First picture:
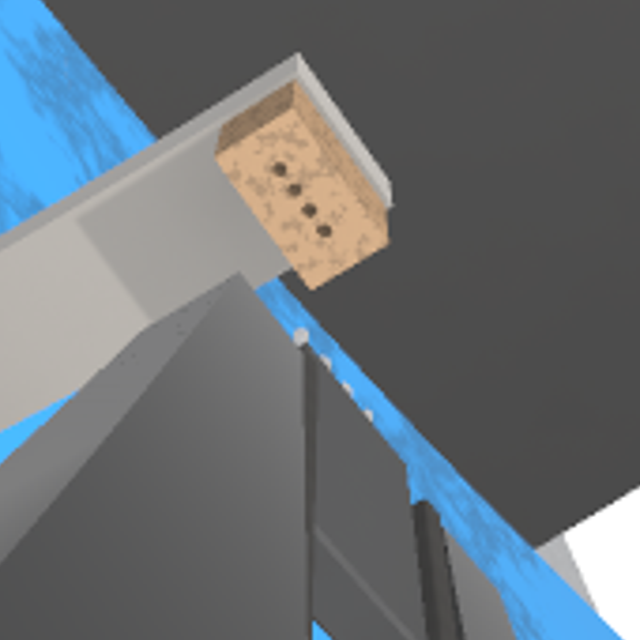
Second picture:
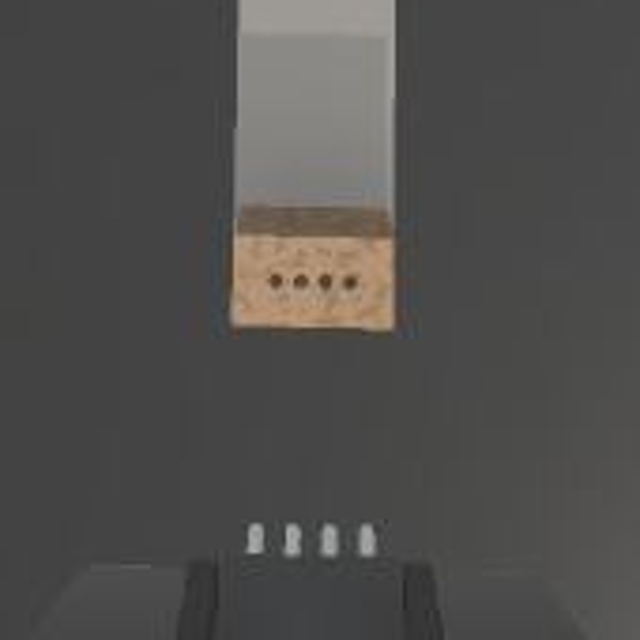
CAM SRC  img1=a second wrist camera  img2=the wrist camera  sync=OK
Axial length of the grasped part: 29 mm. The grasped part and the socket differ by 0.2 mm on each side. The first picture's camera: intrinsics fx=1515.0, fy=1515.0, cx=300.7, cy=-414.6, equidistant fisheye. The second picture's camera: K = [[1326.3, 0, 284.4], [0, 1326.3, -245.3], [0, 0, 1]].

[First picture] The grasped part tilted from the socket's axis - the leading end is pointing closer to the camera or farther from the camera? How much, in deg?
0°

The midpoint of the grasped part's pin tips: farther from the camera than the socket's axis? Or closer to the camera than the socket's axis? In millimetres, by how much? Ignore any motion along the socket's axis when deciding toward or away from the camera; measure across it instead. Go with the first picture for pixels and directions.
closer, 2 mm

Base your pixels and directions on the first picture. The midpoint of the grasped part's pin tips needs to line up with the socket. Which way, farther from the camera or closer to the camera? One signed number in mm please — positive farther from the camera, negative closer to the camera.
2

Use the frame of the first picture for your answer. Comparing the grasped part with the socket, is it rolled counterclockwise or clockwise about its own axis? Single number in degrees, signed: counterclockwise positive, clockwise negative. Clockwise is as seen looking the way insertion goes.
1

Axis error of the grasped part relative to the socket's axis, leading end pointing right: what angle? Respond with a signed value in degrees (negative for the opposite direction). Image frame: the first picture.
0

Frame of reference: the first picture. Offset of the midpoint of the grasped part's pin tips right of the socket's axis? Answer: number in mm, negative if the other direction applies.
3

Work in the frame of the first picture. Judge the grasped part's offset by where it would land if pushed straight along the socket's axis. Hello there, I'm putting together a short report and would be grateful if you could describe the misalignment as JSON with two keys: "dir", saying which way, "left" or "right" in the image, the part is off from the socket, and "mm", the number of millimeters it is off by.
{"dir": "right", "mm": 3}
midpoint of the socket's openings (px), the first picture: x=301, y=201
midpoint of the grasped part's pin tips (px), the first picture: x=333, y=375
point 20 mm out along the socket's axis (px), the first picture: x=297, y=274
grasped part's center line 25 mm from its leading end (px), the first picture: x=337, y=565
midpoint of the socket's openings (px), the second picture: x=313, y=282
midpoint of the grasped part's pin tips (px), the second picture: x=311, y=531
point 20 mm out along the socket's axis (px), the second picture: x=313, y=352
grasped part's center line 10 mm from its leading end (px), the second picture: x=310, y=612
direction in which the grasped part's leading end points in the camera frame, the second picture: [0.02, 0.08, 1.00]
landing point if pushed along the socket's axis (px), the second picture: x=312, y=316
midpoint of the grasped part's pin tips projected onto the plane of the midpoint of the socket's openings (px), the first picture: x=331, y=183

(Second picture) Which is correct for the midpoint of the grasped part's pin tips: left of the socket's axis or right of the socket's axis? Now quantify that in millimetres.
0 mm

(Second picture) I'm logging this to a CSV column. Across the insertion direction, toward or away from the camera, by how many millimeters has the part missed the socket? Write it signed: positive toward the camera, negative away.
-3

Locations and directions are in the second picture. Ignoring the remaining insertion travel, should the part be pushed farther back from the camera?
No.
